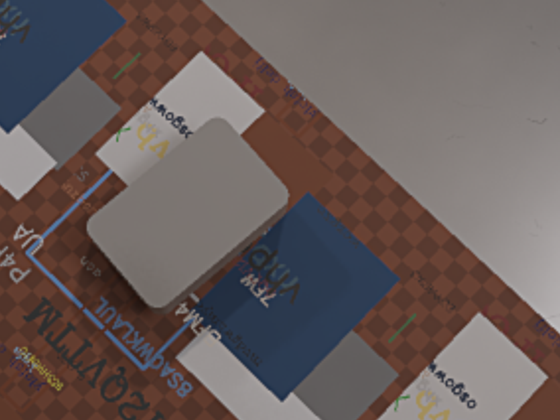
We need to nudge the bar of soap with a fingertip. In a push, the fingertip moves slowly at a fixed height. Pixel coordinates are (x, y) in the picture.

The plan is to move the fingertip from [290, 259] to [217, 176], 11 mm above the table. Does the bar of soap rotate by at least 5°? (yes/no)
yes
